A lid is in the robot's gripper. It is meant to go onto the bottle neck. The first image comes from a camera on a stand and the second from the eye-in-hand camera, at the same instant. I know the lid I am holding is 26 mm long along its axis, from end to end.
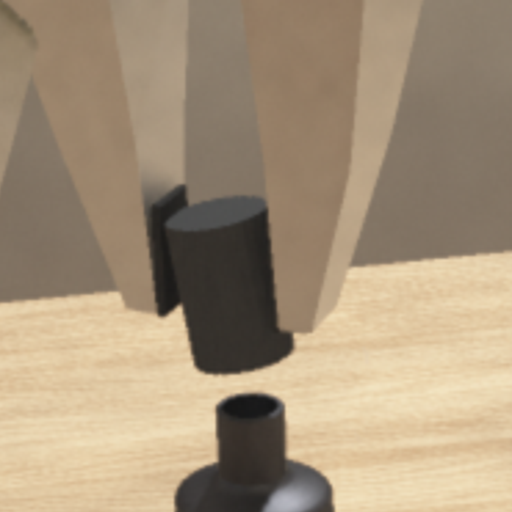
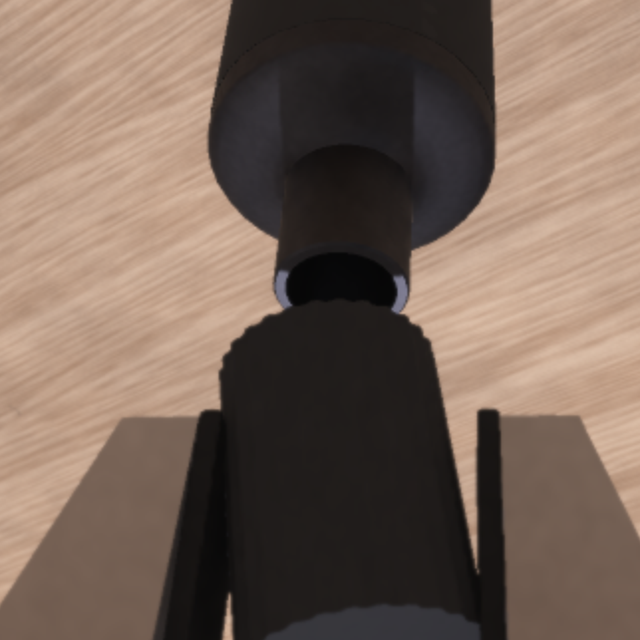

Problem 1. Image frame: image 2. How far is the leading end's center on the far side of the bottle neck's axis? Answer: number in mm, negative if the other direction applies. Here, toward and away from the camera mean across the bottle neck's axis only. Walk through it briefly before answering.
Image 2: leading end at [327, 371], bottle neck at [341, 290]
Image 1: leading end at [244, 355], bottle neck at [250, 406]
Let g be the gap along the axis, d the offset away from image 2's camera, and s the offset to the right in image 2
s ≈ -0.6 mm
In image 2 it looks 6.6 mm out along the axis: 0.75 g + 0.66 d = 6.6
In image 1 it looks -0.6 mm across the axis (right is positive): 0.53 d - 0.85 s = -0.6
Solving: g = 10.6 mm, d = -2.1 mm
So: -2.1
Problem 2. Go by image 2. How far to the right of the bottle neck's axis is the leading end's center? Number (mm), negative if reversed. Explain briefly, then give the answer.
Leading end at [327, 371], bottle neck at [341, 290]
Gap along the axis ≈ 10.6 mm
Pushed straight on, it lands at [335, 274]
Its miss has a component of 7.1 px to the left
Scale that way ≈ 11.42 px/mm
Offset = 7.1 / 11.42 = 0.6 mm
So: -0.6
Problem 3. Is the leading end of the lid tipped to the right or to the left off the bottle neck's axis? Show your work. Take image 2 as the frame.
Leading end at [327, 371]
20 mm back along its center line: [354, 591]
If it were straight, that would be at [309, 594]
The difference has a component of 45.1 px to the right
At about 14.1 px/mm, that's 45.1 / 14.1 = 3.2 mm
Its tail end leans asin(3.2 / 20) = 9° that way, so its leading end points to the left
So: left
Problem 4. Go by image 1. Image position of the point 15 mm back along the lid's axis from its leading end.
[228, 273]
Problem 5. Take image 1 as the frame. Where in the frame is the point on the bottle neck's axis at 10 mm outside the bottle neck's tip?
[247, 353]
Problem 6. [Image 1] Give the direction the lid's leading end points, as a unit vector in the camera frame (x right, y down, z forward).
[0.21, 0.91, 0.36]
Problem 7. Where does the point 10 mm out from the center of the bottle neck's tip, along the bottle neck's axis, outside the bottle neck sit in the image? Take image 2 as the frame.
[334, 381]
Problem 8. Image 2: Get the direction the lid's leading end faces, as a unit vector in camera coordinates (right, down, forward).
[-0.13, -0.76, 0.64]
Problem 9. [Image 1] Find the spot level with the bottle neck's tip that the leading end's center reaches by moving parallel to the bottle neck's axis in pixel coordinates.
[246, 411]
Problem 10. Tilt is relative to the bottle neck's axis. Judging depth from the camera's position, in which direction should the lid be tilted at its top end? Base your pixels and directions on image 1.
Toward the camera's position
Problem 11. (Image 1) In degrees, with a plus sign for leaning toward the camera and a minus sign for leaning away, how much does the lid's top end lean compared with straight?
-4°
